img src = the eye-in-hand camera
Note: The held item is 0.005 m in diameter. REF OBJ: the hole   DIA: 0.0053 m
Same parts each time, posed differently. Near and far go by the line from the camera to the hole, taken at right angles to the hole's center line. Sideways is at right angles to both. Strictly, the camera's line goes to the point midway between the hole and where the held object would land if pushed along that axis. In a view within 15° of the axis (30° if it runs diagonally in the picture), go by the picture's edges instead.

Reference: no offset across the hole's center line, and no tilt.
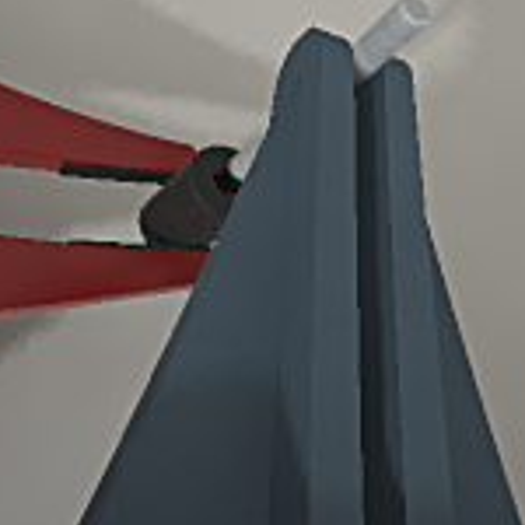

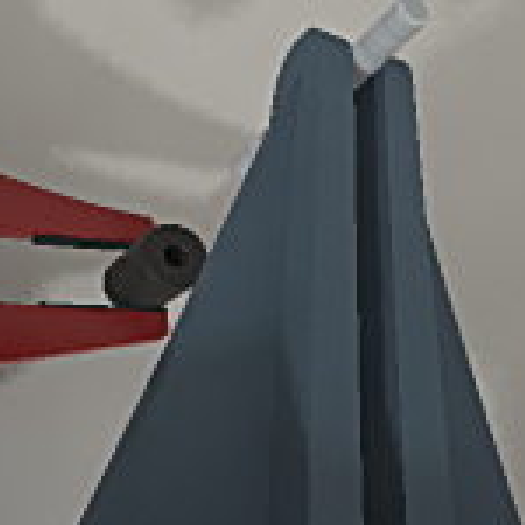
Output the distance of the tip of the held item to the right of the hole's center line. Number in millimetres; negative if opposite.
-2.5
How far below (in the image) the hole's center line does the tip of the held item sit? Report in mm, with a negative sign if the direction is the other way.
-4.5
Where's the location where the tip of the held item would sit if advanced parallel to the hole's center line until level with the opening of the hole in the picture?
(168, 232)

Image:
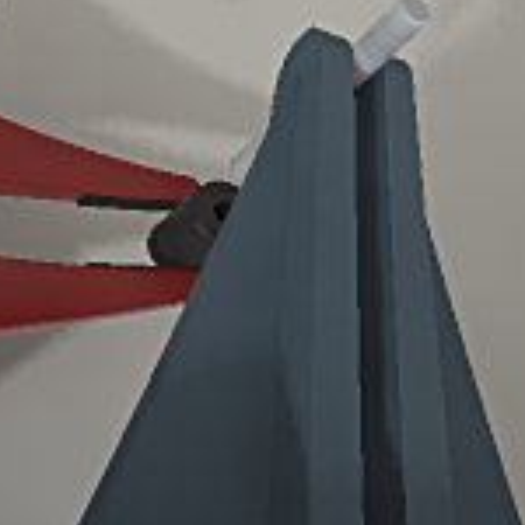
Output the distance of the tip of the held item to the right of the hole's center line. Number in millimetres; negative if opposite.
-4.3
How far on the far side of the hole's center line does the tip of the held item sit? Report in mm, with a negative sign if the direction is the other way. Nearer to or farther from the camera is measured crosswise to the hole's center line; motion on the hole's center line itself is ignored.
-9.8
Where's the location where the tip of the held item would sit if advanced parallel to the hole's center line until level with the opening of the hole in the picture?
(180, 221)

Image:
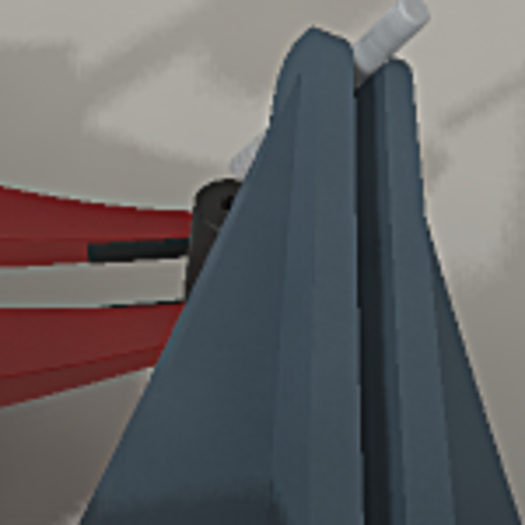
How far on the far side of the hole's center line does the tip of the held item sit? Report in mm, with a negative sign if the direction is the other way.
1.7
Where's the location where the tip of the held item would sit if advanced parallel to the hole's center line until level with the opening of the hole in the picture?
(236, 198)

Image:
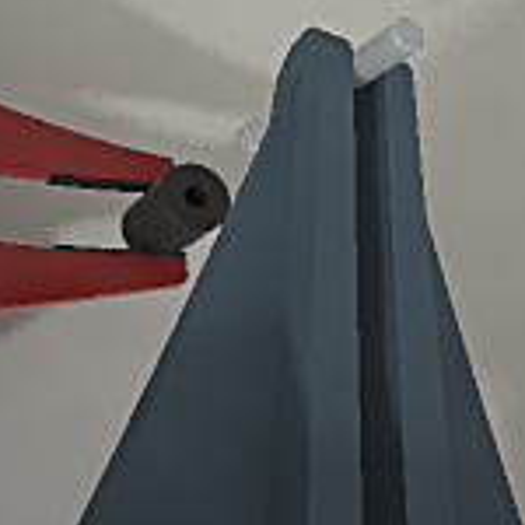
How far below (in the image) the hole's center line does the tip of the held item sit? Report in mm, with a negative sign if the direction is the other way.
-3.8
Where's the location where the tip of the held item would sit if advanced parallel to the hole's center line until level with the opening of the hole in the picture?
(198, 179)

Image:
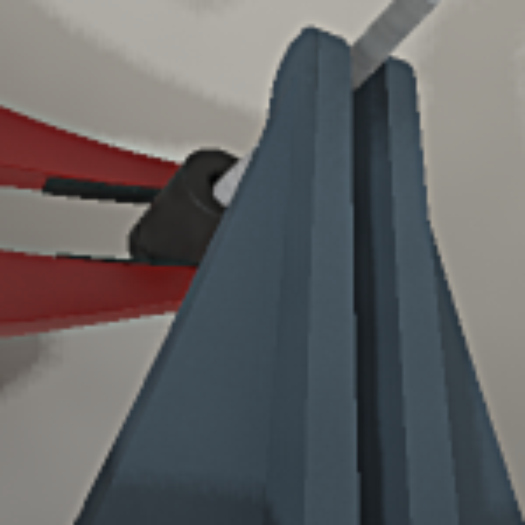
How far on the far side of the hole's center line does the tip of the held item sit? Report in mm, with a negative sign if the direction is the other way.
-2.9
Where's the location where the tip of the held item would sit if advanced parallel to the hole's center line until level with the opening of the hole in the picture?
(222, 197)

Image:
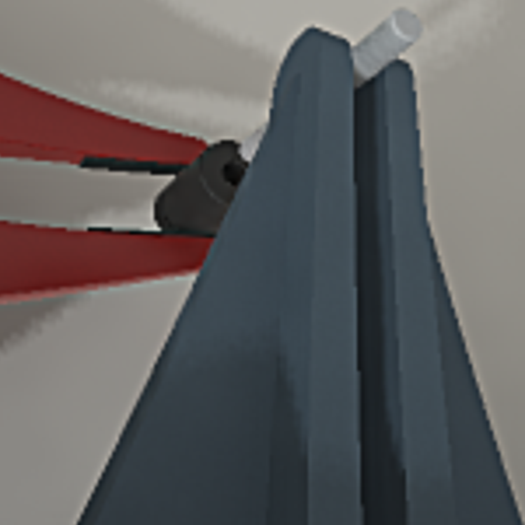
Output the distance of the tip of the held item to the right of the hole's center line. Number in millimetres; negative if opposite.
-1.0
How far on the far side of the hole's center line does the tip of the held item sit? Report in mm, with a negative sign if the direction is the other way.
-4.1
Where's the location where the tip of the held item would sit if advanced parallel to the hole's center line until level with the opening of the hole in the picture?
(218, 180)

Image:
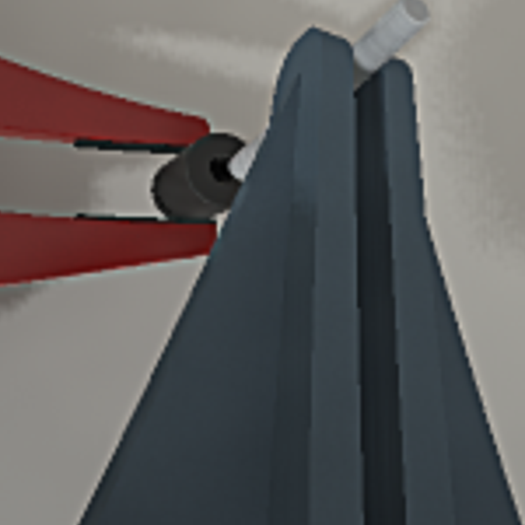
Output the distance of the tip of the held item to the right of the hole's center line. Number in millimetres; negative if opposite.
-0.1
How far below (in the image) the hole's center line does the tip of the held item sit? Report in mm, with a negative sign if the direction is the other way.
2.2
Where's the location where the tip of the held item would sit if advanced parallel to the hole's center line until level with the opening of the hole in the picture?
(222, 180)
